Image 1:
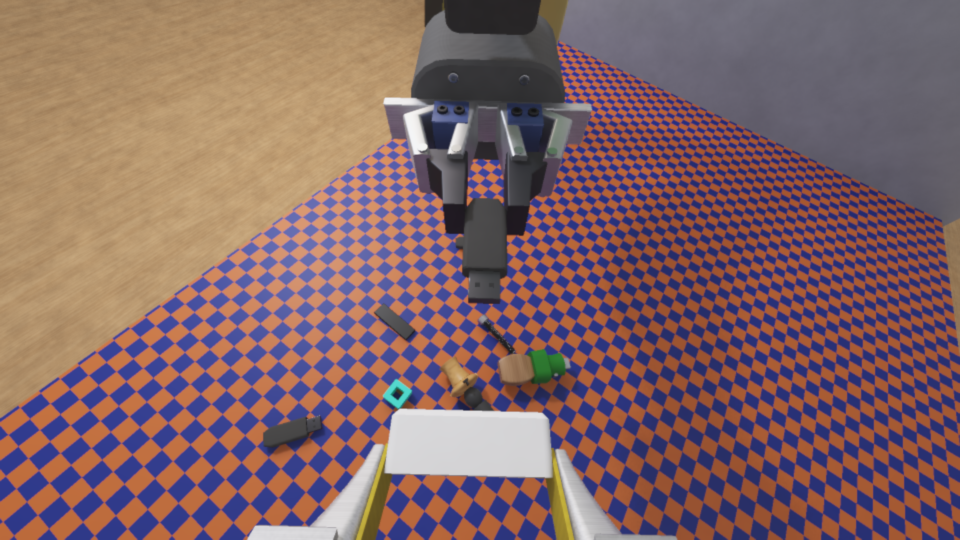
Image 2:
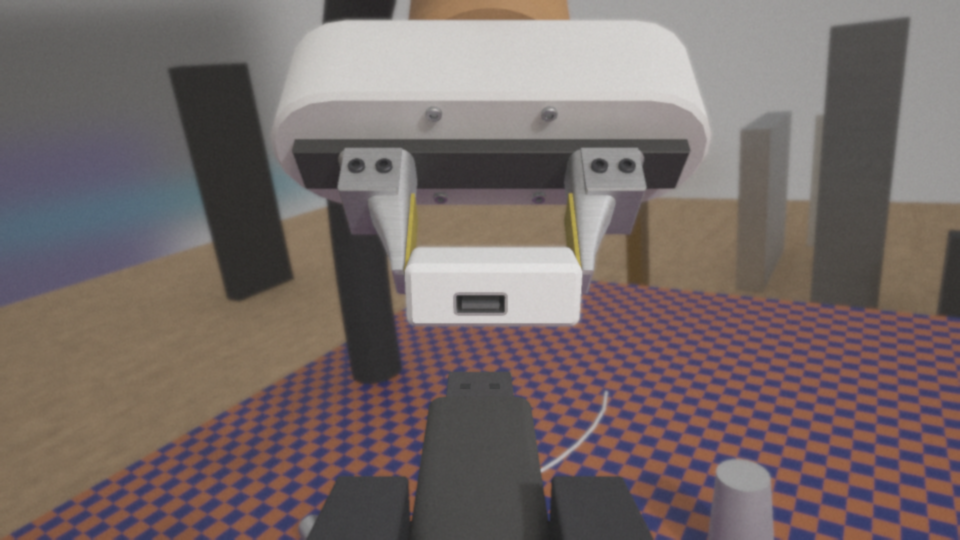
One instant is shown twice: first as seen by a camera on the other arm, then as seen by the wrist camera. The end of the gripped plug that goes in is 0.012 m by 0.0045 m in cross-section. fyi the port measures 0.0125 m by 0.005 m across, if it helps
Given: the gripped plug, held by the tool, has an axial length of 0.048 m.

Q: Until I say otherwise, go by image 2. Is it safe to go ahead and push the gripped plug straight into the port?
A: Yes. It's lined up and straight, so guide it straight in.
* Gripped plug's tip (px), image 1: (484, 301)
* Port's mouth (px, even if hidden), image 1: (481, 416)
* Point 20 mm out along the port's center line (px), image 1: (482, 353)
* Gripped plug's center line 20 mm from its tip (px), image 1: (484, 256)
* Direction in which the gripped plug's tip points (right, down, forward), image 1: [-0.02, 0.85, -0.52]
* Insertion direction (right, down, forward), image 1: [-0.02, 0.85, -0.52]
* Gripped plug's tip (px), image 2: (479, 381)
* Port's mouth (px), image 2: (480, 304)
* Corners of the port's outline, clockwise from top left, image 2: (455, 294), (505, 294), (505, 313), (456, 313)
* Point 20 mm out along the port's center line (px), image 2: (480, 337)
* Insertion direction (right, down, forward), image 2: [0.00, -0.32, 0.95]
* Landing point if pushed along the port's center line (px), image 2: (480, 303)
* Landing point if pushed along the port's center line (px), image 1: (482, 416)
